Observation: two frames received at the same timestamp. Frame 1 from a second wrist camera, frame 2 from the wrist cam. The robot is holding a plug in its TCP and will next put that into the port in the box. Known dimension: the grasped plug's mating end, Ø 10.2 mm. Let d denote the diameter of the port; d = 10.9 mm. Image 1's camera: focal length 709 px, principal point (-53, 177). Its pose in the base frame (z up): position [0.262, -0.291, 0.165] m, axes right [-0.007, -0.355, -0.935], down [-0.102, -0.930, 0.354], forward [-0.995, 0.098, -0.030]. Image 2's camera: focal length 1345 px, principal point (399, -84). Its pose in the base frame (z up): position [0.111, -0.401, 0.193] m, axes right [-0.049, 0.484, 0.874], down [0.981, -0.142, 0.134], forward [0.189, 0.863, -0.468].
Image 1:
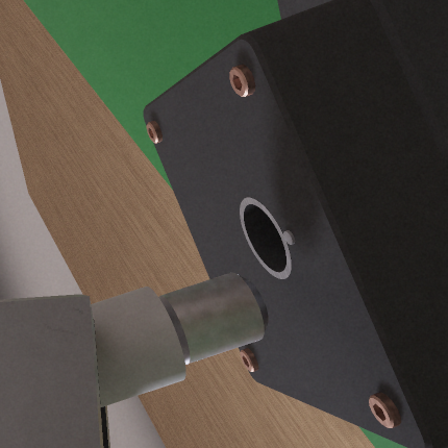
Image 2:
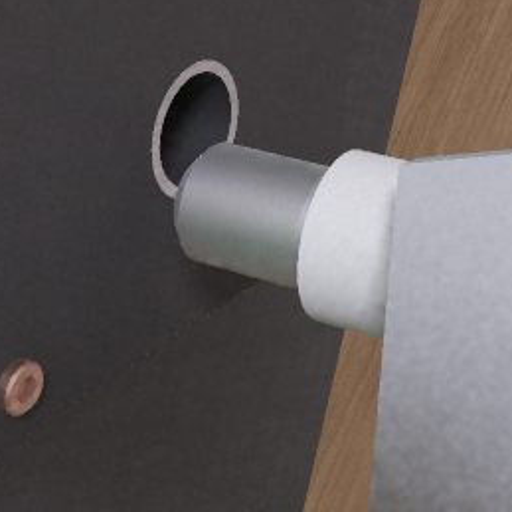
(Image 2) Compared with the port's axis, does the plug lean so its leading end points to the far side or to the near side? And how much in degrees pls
2.7° to the near side
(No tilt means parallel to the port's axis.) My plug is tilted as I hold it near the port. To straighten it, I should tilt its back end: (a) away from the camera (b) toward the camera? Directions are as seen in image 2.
b
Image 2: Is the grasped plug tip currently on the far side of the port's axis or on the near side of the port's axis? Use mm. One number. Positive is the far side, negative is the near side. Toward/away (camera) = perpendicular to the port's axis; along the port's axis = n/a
-5.8
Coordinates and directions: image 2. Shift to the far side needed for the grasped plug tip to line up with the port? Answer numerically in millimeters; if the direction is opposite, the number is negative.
+5.8
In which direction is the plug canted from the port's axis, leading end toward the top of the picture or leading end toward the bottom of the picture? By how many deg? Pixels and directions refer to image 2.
1.2° down
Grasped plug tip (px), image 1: (254, 302)
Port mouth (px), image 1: (264, 238)
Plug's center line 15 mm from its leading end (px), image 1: (156, 334)
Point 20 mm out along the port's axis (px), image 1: (140, 285)
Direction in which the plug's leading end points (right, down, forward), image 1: [0.95, -0.30, 0.03]
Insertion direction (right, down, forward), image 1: [0.93, -0.35, 0.03]
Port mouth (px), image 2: (196, 129)
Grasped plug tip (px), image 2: (197, 197)
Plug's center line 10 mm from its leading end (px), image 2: (298, 223)
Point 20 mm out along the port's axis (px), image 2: (383, 178)
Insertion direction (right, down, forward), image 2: [-0.87, -0.13, 0.47]
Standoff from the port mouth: 6.1 mm
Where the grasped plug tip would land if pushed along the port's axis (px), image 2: (142, 181)
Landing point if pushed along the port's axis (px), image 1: (293, 287)
